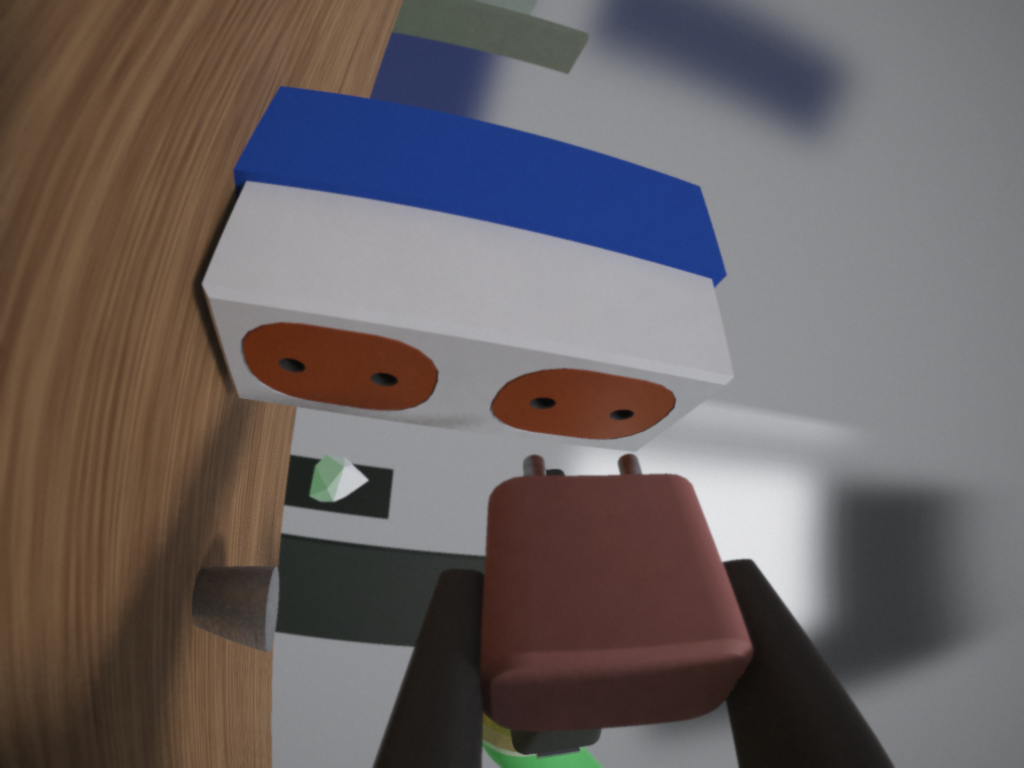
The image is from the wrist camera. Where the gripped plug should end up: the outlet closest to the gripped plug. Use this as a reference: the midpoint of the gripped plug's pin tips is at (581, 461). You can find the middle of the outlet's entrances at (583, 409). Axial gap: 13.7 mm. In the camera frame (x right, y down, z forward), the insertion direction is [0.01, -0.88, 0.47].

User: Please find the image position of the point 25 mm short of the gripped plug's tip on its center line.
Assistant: (596, 553)
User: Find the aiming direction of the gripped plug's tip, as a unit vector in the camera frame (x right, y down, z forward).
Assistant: [0.00, -0.50, 0.87]
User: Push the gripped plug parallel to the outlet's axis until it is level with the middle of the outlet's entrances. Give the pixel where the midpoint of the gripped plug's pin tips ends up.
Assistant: (578, 400)
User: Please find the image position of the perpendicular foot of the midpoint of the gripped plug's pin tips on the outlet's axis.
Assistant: (586, 468)
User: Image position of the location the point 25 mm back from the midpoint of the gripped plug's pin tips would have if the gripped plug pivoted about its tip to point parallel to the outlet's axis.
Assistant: (585, 585)
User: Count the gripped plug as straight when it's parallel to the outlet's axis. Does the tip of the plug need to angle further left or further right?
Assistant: Further right
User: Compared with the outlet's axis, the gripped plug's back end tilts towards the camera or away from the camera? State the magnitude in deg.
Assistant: 31.5° towards
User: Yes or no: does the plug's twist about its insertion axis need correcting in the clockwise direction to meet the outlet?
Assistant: Yes
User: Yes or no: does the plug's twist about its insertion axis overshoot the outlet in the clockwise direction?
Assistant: No
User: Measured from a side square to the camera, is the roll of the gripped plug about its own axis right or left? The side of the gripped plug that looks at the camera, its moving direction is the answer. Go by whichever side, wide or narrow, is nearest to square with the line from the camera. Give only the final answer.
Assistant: Right
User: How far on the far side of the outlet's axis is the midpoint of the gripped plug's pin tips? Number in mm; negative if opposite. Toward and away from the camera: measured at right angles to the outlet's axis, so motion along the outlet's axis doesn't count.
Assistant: -4.7
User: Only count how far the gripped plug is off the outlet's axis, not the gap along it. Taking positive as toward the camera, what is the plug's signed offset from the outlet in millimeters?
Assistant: +4.7 mm
